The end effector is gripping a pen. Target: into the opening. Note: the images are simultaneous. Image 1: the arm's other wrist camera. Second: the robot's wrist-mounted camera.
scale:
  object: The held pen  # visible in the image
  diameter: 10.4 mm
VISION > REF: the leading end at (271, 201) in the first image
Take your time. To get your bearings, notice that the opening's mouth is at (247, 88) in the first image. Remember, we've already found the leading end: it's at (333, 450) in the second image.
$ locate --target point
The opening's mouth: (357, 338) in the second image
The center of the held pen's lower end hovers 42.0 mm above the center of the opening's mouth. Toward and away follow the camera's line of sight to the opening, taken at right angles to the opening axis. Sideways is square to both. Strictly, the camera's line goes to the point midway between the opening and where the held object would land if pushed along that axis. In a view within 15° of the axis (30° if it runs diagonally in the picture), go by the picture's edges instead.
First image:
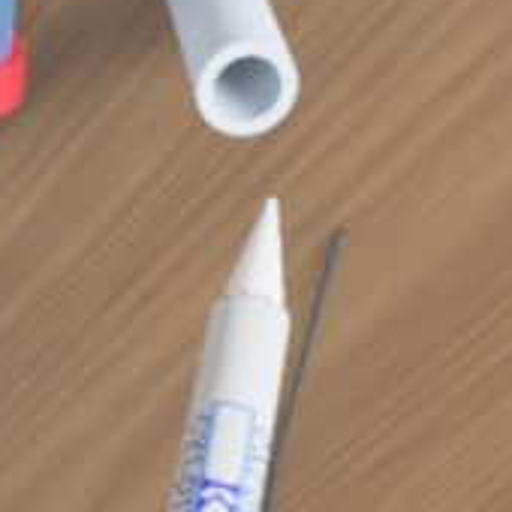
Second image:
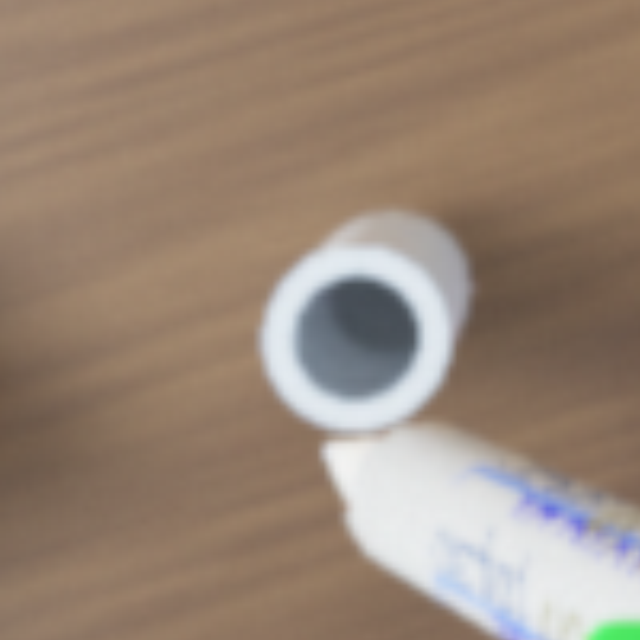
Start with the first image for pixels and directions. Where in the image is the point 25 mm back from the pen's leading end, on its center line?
(248, 322)
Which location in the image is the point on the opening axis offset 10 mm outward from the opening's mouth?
(257, 115)
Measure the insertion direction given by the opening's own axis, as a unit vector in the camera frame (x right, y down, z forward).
[-0.06, -0.66, 0.75]
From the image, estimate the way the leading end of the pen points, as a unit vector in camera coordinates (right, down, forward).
[0.21, -0.77, 0.60]
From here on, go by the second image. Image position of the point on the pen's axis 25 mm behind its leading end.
(421, 496)
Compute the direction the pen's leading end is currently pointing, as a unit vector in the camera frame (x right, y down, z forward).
[-0.42, 0.04, 0.90]
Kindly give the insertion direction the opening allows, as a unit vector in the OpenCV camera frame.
[-0.10, 0.04, 0.99]
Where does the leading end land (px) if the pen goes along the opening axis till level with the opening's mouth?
(372, 383)
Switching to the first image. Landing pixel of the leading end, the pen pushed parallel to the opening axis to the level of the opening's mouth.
(227, 74)
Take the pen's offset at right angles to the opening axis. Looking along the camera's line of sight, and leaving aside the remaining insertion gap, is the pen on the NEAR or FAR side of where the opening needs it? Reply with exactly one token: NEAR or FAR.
NEAR
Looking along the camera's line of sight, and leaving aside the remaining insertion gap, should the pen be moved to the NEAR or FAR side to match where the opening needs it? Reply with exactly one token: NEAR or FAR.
FAR
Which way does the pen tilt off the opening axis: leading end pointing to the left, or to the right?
Right
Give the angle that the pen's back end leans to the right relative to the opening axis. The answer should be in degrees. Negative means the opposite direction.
-19
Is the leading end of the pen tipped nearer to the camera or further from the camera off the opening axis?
Nearer
